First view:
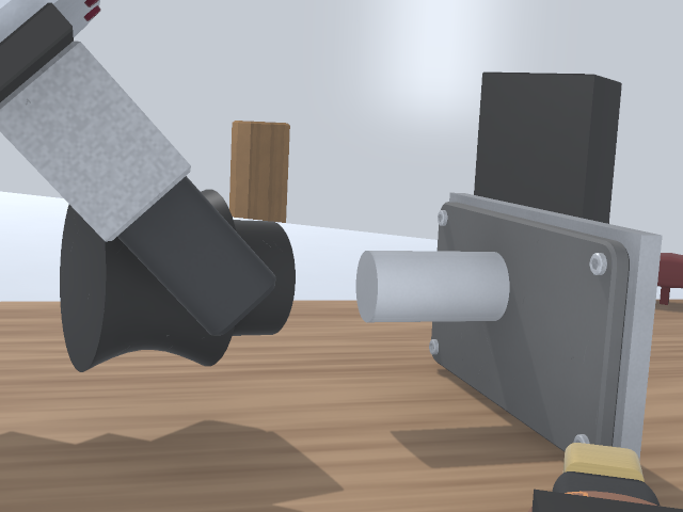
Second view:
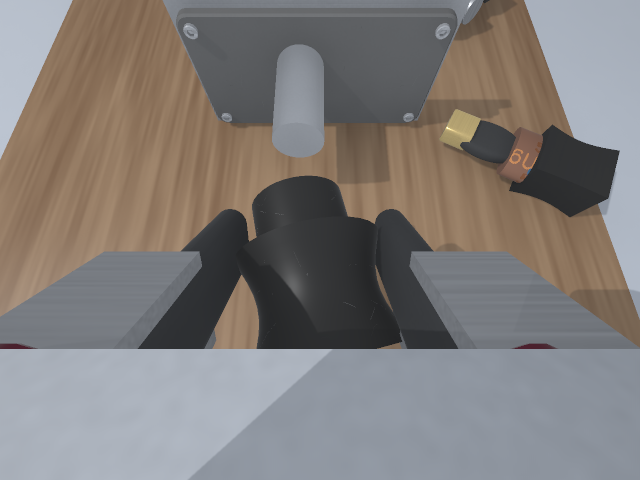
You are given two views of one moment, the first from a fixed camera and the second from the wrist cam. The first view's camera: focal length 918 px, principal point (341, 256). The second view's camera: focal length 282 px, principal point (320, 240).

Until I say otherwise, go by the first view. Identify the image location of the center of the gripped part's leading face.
(270, 277)
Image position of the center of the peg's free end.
(366, 286)
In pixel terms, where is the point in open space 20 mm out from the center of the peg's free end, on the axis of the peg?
(297, 286)
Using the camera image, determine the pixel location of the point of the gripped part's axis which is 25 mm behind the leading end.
(183, 277)
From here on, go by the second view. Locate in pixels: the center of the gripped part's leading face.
(297, 202)
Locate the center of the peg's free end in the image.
(298, 141)
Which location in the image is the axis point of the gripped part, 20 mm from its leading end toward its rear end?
(309, 255)
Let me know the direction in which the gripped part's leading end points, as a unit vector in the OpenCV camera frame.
[-0.23, -0.90, 0.37]
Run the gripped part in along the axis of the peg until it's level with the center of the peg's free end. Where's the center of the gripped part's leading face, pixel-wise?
(299, 137)
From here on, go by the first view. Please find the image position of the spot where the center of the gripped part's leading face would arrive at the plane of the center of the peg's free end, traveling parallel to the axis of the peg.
(367, 278)
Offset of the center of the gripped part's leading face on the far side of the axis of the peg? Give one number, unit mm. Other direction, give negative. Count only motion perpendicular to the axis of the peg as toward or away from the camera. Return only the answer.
-0.9
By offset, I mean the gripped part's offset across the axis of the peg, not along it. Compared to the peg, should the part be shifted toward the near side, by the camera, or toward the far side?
Toward the far side, 0.9 mm.
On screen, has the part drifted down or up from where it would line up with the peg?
Up
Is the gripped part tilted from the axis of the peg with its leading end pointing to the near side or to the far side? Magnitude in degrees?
13° to the far side
